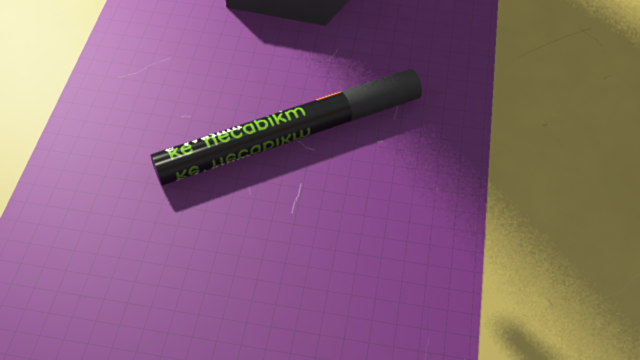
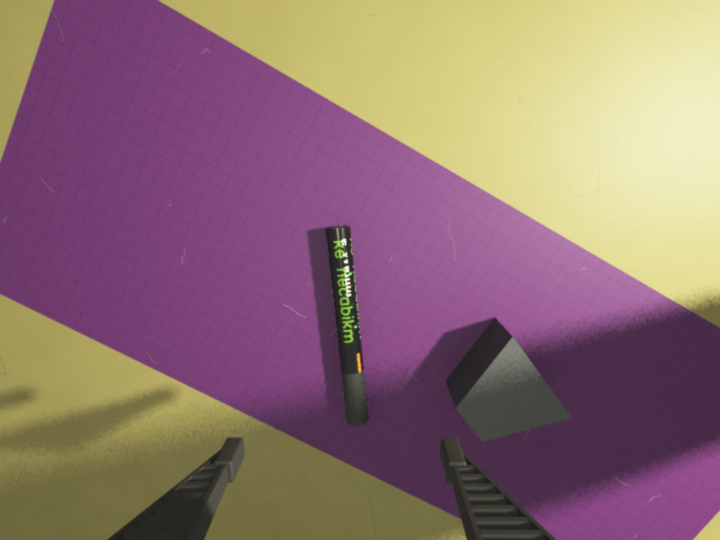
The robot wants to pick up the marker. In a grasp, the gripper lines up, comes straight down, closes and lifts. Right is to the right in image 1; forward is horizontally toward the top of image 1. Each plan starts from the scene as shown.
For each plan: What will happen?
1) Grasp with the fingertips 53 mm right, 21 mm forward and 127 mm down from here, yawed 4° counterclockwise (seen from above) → It's held firmly, and lifts cleanly.
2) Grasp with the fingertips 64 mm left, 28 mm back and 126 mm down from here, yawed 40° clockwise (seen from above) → It slips out as the fingers close.
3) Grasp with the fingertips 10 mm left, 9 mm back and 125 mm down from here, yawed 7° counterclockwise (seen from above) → It's held firmly, and lifts cleanly.
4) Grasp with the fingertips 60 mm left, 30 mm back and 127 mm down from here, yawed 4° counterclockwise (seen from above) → It's held firmly, and lifts cleanly.
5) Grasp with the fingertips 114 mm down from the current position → The fingers miss it, and close on air.
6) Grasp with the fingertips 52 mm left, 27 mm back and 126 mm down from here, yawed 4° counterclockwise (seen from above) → It's held firmly, and lifts cleanly.
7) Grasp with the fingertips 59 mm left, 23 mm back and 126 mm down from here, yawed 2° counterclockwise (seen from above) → It's held firmly, and lifts cleanly.
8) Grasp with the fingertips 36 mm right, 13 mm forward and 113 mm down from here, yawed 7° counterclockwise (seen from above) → The fingers miss it, and close on air.
